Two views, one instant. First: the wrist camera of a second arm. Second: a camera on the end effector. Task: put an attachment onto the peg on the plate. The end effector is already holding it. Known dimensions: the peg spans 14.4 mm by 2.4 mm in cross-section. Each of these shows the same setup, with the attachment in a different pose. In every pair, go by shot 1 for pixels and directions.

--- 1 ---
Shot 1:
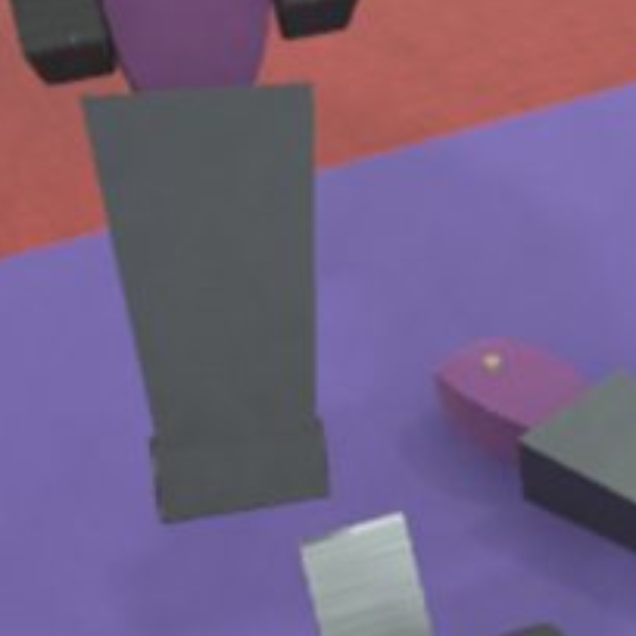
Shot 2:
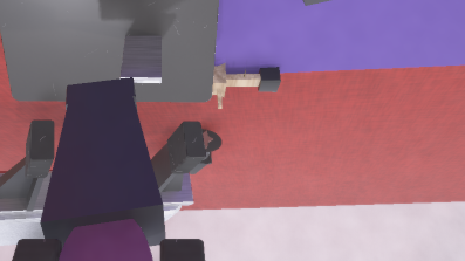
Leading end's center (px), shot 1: [244, 504]

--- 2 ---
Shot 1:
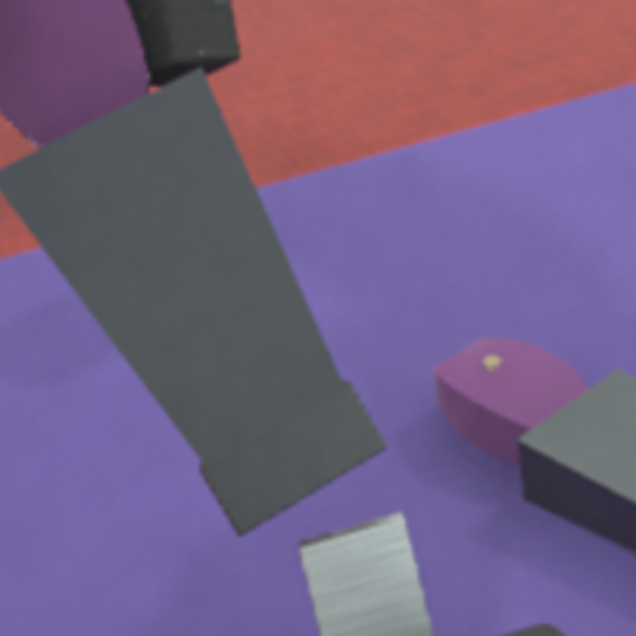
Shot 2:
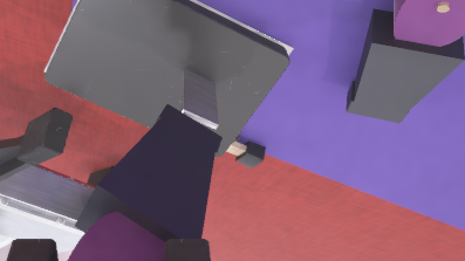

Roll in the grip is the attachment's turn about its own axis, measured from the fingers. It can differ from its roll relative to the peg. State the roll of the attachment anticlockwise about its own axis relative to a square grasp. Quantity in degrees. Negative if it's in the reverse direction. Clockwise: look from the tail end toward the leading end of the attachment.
-26
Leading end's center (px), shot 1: [311, 487]

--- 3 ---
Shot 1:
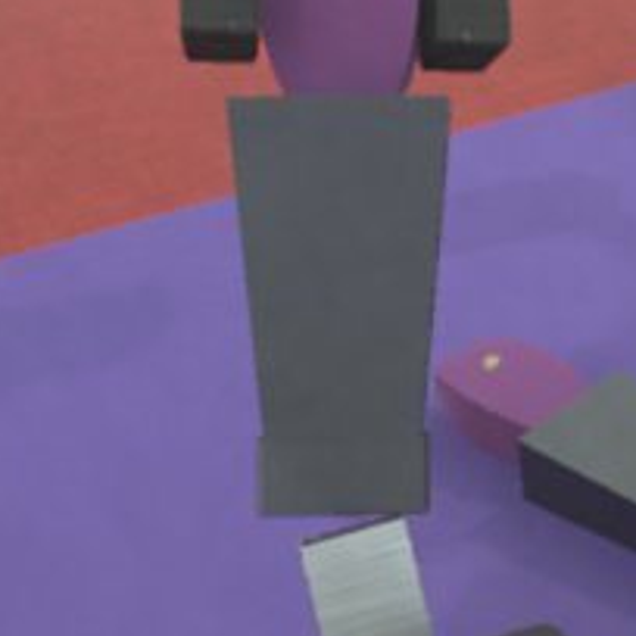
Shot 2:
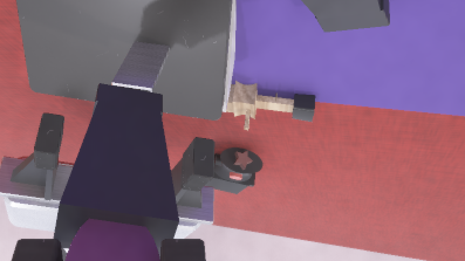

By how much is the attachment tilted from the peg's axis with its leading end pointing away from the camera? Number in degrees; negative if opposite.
-3
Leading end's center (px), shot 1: [346, 510]

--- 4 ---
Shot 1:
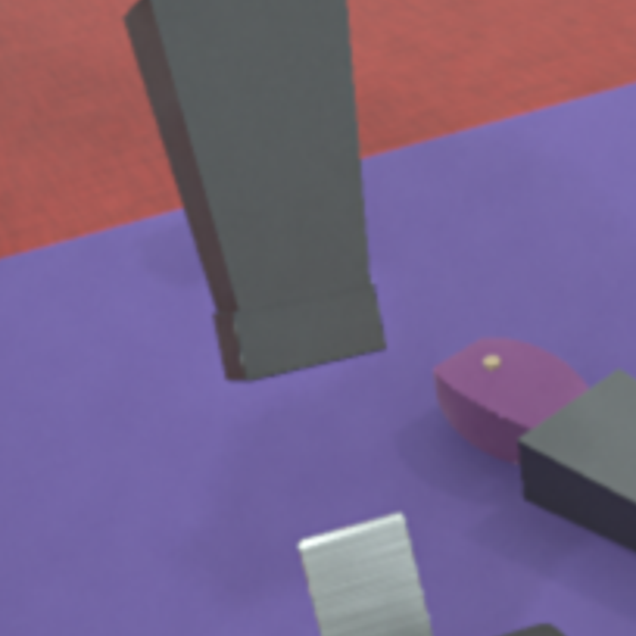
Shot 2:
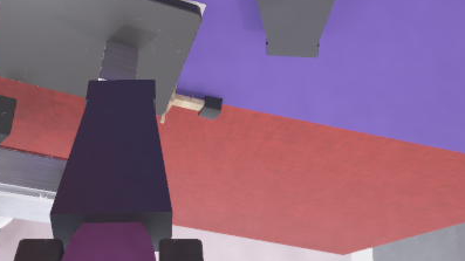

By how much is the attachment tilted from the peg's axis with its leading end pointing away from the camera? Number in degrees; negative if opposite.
+1
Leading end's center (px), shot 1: [307, 365]
